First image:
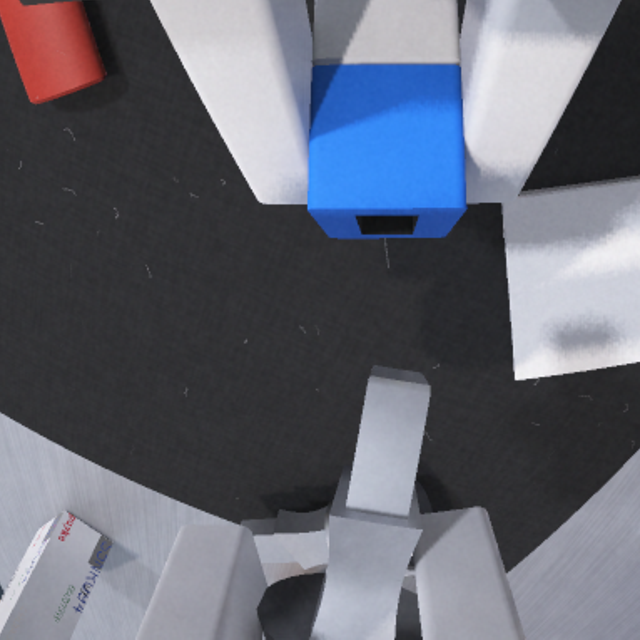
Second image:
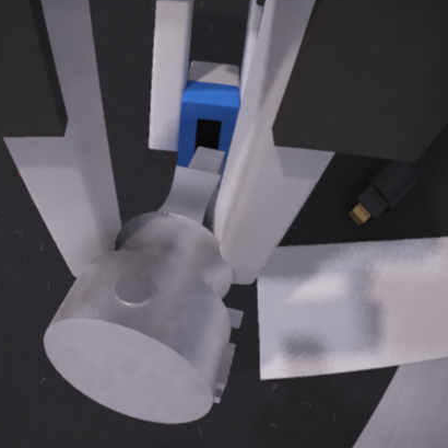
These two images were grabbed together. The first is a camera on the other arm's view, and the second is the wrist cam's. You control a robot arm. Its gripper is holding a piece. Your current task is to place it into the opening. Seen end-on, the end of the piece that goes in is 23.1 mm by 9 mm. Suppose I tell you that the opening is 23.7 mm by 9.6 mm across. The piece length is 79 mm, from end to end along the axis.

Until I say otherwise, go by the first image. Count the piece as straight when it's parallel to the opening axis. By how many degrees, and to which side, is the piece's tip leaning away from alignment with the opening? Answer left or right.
10 degrees, right

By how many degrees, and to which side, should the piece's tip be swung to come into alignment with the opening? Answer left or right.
10 degrees, left

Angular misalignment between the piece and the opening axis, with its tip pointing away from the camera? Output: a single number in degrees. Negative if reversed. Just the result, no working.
1

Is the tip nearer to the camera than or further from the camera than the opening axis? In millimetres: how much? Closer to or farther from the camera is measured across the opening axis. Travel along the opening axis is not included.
2.7 mm nearer

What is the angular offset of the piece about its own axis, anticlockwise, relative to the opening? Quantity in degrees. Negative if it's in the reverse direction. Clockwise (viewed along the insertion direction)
0

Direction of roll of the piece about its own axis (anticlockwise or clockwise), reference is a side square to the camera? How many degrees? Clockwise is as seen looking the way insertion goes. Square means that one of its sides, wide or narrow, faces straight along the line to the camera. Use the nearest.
2 degrees clockwise
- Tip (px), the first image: (398, 374)
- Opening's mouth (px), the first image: (387, 225)
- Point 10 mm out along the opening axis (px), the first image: (387, 285)
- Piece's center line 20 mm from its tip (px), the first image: (378, 490)
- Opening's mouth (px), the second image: (206, 145)
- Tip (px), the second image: (208, 176)
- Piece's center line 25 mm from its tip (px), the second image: (190, 221)
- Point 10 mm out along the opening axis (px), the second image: (205, 159)
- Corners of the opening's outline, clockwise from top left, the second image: (197, 118), (222, 121), (215, 171), (192, 168)
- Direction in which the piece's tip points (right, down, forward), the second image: [0.28, -0.66, 0.70]
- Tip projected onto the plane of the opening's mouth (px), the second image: (211, 140)
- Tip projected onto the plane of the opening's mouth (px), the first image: (397, 223)
